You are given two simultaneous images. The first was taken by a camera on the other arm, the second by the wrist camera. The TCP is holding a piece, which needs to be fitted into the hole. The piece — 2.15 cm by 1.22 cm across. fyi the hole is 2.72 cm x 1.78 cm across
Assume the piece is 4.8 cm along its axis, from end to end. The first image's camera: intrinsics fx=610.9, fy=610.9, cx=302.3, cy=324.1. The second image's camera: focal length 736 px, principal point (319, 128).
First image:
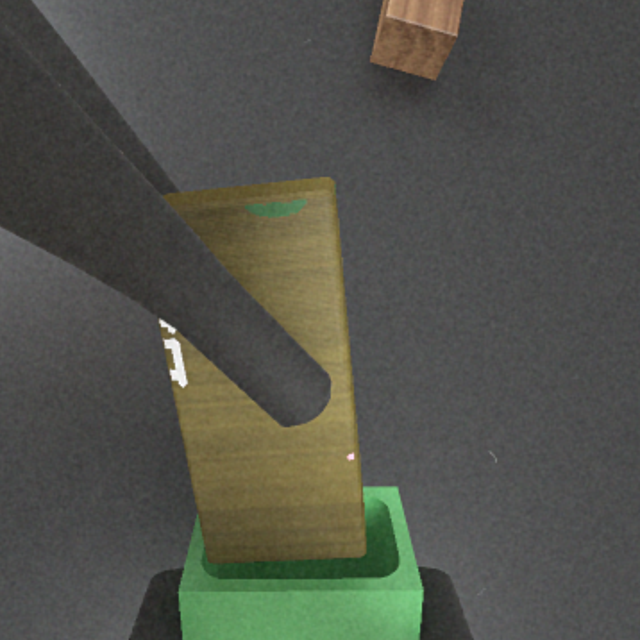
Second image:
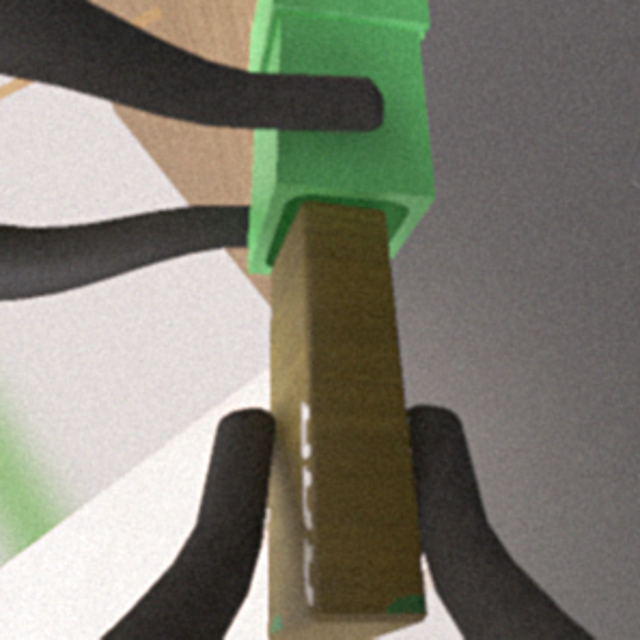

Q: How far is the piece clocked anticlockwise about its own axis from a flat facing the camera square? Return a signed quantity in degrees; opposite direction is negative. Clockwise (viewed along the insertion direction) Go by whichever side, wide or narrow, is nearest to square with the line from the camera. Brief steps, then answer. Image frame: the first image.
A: Across its tip, its midline runs from (219, 536) to (361, 529)
Square to the camera, that would run from (218, 545) to (359, 521)
So it's rolled about 10° clockwise
Answer: -10
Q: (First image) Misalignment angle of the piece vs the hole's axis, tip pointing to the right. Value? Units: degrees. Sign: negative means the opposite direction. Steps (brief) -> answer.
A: Tip at (289, 533)
30 mm back along its center line: (261, 337)
If it were straight, that would be at (287, 336)
The difference has a component of 25.9 px to the left
At about 8.01 px/mm, that's 25.9 / 8.01 = 3.2 mm
Its rear end leans asin(3.2 / 30) = 6° that way, so its tip points to the right
Answer: 6
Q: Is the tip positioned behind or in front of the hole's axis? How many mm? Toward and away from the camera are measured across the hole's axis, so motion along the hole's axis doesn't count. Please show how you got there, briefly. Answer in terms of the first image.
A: The first image: tip at (289, 533), hole at (300, 533)
The second image: tip at (324, 241), hole at (332, 239)
Let g be the gap along the axis, d the offset away from the first image's camera, and s the offset to the right in the first image
s ≈ -1.6 mm
In the first image it looks 0.0 mm out along the axis: 0.77 g + 0.63 d + 0.01 s = 0.0
In the second image it looks -1.1 mm across the axis (right is positive): 0.98 d - 0.21 s = -1.1
Solving: g = 1.2 mm, d = -1.5 mm
Answer: in front, 1.5 mm
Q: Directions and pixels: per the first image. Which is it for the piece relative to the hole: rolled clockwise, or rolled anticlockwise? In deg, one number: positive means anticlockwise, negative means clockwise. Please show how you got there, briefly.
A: Across its tip, its midline runs from (219, 536) to (361, 529)
Matched to the hole, that would run from (219, 540) to (360, 526)
So it's rolled about 4° clockwise
Answer: -4
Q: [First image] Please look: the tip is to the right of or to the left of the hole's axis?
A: left
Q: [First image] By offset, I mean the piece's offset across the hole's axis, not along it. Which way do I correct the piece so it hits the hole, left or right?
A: right
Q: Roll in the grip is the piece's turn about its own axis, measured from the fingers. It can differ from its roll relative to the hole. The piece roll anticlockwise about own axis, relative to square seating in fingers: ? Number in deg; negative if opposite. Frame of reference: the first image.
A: -17
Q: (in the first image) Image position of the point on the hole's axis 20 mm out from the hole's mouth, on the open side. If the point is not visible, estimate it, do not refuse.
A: (300, 411)
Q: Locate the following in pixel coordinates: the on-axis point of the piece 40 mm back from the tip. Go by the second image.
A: (337, 547)
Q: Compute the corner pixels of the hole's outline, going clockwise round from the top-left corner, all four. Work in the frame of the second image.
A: (288, 191), (416, 203), (366, 276), (261, 269)
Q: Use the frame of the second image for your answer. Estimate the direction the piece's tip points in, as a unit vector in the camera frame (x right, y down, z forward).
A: [-0.03, -0.77, 0.63]
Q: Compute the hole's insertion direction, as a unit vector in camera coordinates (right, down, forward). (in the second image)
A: [-0.01, -0.84, 0.55]
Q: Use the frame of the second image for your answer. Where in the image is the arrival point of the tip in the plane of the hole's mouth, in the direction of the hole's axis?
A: (324, 234)
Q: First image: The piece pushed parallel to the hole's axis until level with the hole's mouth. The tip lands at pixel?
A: (289, 540)
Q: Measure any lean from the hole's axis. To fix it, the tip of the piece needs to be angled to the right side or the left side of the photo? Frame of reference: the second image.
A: It needs to be angled to the right side.
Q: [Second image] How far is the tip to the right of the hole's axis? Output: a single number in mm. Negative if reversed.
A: -1.1
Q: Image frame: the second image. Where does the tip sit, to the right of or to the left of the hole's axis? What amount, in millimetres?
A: left, 1.1 mm
